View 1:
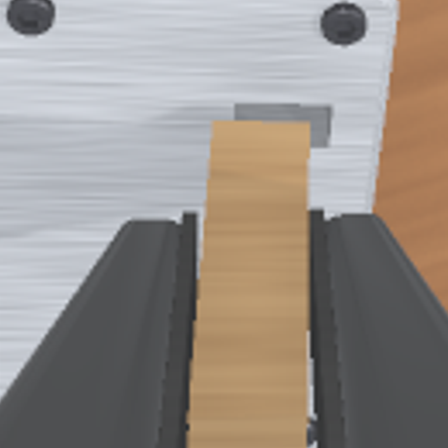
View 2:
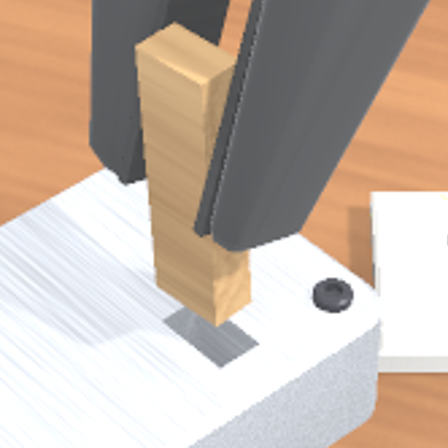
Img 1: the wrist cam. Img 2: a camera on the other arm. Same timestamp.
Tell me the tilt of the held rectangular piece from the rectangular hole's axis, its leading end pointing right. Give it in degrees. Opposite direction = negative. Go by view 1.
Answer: 2

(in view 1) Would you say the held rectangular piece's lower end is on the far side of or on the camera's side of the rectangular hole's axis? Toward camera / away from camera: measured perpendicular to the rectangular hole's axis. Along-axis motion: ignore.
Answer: Camera's side

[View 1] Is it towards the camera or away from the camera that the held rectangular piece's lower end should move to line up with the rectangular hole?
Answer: Away

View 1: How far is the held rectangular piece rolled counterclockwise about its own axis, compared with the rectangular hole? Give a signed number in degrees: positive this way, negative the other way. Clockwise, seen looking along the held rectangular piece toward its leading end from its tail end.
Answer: 3

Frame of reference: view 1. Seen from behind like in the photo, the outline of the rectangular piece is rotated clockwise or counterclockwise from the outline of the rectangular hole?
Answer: counterclockwise
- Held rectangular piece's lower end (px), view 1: [260, 141]
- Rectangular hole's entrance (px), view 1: [282, 125]
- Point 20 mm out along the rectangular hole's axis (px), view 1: [285, 277]
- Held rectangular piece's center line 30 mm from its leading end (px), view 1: [249, 402]
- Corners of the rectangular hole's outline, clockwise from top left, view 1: [235, 102], [333, 105], [328, 148], [232, 145]
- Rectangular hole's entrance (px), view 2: [210, 332]
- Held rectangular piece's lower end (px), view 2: [203, 294]
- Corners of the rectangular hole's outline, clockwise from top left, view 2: [161, 320], [200, 296], [260, 343], [220, 368]
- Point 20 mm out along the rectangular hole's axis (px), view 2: [209, 196]
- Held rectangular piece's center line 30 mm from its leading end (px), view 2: [189, 78]
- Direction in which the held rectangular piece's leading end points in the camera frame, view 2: [0.08, 0.72, 0.69]
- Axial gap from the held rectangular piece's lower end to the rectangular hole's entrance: 3.6 mm
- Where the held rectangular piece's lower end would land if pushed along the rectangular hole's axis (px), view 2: [203, 317]
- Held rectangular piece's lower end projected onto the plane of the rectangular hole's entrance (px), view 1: [260, 117]

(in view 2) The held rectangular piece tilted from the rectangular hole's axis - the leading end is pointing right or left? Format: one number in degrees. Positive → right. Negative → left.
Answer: 2

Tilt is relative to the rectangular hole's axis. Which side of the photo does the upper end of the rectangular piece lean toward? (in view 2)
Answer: The left.
